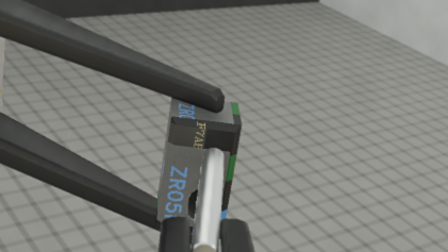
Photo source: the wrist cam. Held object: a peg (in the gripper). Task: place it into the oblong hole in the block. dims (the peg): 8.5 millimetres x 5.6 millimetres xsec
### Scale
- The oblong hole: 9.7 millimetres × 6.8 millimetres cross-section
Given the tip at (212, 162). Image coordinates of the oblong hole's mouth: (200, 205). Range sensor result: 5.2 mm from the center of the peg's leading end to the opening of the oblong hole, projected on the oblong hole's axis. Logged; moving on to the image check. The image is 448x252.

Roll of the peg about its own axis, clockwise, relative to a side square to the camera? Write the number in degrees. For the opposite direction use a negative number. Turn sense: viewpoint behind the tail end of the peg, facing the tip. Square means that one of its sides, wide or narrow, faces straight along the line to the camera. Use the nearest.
5
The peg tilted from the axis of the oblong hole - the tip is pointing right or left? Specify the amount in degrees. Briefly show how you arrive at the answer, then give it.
Tip at (212, 162)
30 mm back along its center line: (206, 226)
If it were straight, that would be at (218, 227)
The difference has a component of 11.8 px left
At about 4.57 px/mm, that's 11.8 / 4.57 = 2.6 mm
Its tail end leans asin(2.6 / 30) = 5° that way, so its tip points right
Final answer: right, 5°
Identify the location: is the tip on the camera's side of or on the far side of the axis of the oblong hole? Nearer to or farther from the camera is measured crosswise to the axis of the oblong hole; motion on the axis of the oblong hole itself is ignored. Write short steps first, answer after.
Tip at (212, 162), oblong hole at (200, 205)
Gap along the axis ≈ 5.2 mm
Pushed straight in, it lands at (211, 153)
Its miss has a component of 51.6 px towards the camera
Scale that way ≈ 3.37 px/mm
Offset = 51.6 / 3.37 = 15.3 mm
Final answer: camera's side
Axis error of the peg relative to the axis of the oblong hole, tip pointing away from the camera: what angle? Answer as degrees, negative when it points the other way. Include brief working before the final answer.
If it were straight, the peg would be seen about 28° from end-on
It's seen about 27° from end-on
Its tail end leans 28 - 27 = 1° towards the camera, so its tip points away from the camera
Final answer: 1
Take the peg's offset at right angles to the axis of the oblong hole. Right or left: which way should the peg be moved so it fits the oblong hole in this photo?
left
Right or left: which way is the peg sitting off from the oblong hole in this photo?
right
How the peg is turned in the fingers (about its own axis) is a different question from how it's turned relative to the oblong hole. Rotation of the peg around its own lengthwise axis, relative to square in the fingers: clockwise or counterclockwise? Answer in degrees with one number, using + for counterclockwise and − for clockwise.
-7
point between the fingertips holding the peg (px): (204, 225)
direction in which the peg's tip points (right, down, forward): [0.08, -0.27, 0.96]
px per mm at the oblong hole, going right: 3.7
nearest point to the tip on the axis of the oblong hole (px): (201, 215)
